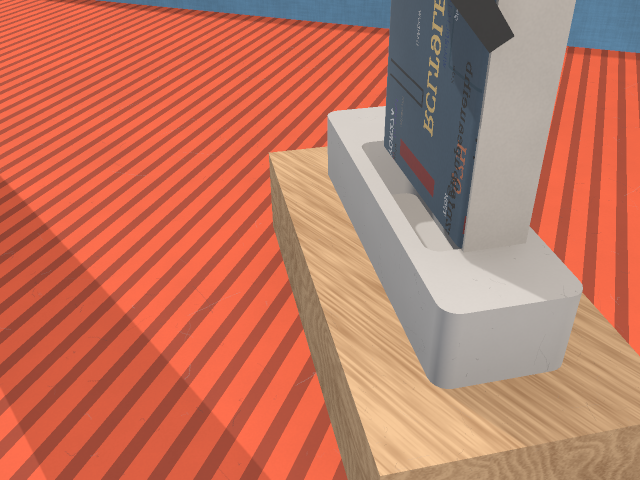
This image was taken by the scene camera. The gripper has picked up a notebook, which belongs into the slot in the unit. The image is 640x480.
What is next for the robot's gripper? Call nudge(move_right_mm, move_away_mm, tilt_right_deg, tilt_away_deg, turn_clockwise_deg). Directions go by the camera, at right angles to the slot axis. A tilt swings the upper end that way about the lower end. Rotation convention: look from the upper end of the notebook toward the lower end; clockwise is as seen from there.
nudge(-8.1, 3.8, 0, 0, 1)
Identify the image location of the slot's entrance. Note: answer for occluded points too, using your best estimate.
(422, 186)
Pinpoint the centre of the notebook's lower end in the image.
(445, 187)
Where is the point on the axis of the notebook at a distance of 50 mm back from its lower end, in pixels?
(461, 44)
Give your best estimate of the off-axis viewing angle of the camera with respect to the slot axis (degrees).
61°
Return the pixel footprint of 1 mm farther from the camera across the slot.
1.3
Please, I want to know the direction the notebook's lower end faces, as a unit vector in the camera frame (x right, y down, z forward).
[0.01, 0.83, 0.56]
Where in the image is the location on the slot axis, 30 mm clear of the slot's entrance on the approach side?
(429, 107)
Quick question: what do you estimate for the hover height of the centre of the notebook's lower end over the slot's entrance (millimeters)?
2.5 mm
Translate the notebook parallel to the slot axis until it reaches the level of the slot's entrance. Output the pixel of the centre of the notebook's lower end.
(444, 193)
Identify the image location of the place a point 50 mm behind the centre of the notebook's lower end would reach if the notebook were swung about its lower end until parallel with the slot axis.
(461, 44)
